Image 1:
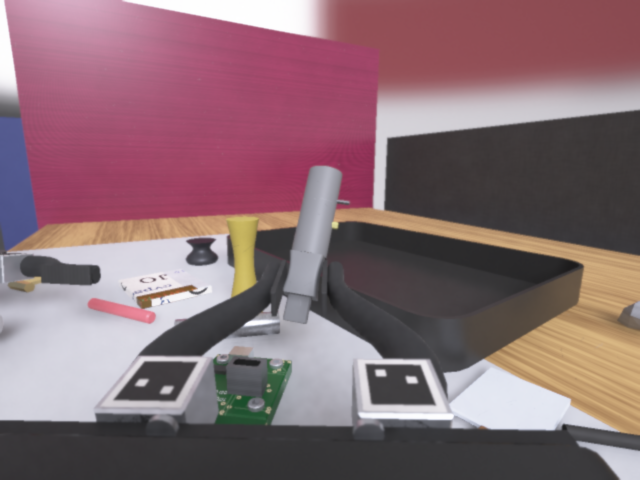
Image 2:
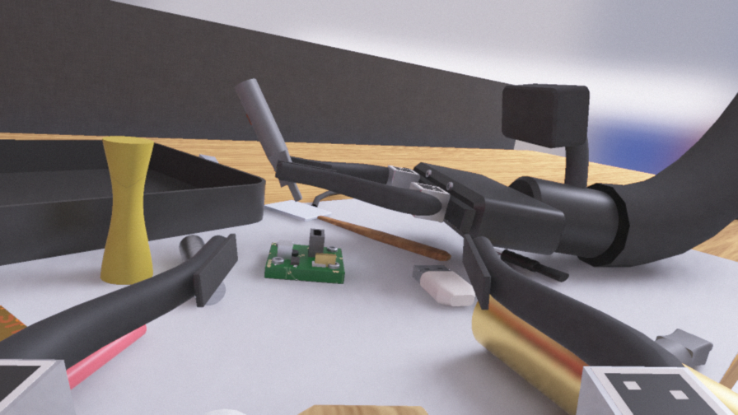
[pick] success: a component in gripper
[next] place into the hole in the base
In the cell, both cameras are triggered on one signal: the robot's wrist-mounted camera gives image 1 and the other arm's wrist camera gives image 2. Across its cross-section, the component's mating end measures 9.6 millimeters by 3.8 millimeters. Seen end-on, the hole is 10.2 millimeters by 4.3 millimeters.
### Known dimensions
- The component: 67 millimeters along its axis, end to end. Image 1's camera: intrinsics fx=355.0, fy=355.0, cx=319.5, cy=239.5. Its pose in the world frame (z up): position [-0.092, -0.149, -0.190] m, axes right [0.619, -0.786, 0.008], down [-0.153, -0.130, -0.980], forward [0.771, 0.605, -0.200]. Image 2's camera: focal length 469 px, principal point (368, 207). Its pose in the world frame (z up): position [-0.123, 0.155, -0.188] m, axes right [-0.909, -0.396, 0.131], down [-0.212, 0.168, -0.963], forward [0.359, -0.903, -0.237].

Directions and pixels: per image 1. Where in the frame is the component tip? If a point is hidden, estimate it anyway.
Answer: (294, 321)
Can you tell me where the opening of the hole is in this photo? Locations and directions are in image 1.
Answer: (246, 362)
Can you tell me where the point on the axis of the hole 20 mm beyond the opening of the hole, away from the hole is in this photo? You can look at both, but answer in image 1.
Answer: (245, 312)
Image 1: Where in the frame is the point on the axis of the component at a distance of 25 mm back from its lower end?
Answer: (307, 261)
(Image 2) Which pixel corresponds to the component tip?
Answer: (299, 199)
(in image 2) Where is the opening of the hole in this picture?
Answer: (317, 232)
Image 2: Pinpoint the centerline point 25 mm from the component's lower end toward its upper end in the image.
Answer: (279, 157)
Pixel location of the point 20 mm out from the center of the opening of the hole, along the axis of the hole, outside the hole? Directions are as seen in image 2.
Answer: (321, 195)
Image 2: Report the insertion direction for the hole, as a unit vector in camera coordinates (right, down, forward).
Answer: [-0.13, 0.96, 0.24]
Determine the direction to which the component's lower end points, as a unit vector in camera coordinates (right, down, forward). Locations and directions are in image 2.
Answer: [0.39, 0.90, 0.17]
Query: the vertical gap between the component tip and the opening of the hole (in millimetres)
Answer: 13
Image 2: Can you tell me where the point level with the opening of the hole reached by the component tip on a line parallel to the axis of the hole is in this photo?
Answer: (296, 221)
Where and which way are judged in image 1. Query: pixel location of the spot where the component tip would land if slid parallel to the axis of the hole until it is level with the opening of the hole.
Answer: (294, 351)
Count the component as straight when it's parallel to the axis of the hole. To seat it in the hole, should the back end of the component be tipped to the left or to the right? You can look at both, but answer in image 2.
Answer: right
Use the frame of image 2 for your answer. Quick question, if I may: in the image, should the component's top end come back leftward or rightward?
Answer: It should come back 30° rightward.
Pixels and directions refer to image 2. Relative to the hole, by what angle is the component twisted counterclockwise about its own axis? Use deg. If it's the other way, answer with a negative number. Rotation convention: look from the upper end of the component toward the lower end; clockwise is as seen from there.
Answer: -1
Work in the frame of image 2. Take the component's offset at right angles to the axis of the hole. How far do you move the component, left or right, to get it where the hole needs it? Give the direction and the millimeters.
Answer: 11 mm right
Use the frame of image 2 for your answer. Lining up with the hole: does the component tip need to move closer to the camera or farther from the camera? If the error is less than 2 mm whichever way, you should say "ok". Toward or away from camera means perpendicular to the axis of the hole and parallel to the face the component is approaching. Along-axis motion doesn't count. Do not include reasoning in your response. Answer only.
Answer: closer
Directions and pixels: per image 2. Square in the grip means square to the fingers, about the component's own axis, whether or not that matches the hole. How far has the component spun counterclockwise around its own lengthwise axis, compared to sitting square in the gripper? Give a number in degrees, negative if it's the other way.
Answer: -4
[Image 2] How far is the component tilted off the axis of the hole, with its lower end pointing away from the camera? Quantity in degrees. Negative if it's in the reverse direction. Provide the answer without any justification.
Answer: -7
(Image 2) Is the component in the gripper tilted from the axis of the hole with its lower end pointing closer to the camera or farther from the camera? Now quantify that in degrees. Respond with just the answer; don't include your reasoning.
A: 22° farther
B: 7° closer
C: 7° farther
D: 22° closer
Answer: B
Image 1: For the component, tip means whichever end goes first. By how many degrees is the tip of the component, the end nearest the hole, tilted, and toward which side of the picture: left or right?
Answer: 14° to the left
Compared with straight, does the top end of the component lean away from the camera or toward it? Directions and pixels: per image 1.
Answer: away
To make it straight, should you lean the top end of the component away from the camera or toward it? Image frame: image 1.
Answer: toward
